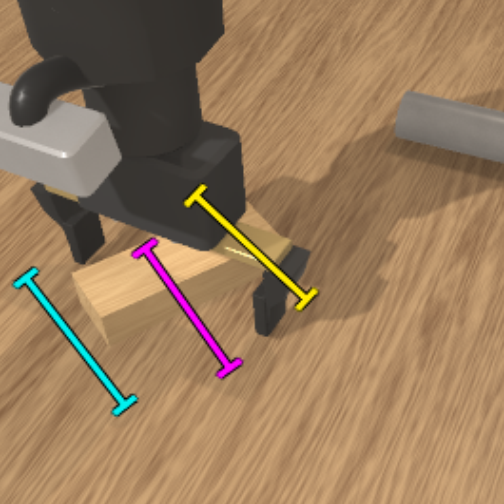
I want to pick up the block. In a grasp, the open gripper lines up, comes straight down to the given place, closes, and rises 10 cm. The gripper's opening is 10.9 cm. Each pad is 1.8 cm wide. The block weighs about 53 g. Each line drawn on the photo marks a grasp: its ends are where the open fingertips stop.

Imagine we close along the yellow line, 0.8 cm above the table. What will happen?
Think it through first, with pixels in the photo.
Open fingertips: (195, 195) and (306, 299)
Way in: clear.
The fingers overlap it by 1.4 cm from their tips.
Width at the pads: 3.8 cm
Once gripped, the pads press on it head-on.
Weight: about 53 g
Center of mass: (180, 269), 4.2 cm horizontally from the middle of where it's gripped
The pads can hold that.
Answer: It's held firmly, and lifts cleanly.
